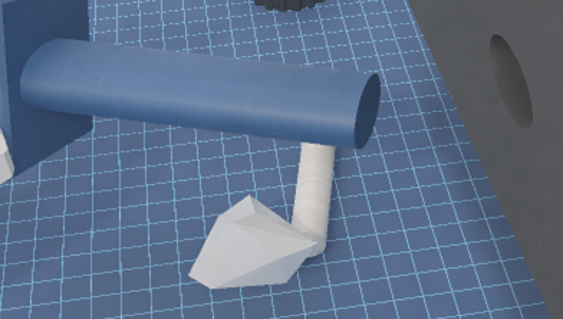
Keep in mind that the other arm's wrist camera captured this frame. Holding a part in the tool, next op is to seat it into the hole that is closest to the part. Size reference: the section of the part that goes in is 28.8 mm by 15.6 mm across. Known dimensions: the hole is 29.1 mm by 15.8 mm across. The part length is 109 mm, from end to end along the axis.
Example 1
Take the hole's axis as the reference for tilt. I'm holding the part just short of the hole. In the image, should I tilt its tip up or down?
Up
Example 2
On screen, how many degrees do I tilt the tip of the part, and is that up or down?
15°, up
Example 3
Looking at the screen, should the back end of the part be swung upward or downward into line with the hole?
downward
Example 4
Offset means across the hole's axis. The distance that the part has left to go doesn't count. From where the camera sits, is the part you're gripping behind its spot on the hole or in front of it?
In front
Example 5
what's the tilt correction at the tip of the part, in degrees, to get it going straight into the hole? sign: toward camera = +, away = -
-20°
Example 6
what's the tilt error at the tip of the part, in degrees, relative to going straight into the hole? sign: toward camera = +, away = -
+20°
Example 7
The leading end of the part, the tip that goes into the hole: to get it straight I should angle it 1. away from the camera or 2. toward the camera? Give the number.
1
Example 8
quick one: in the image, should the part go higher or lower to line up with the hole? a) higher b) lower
a
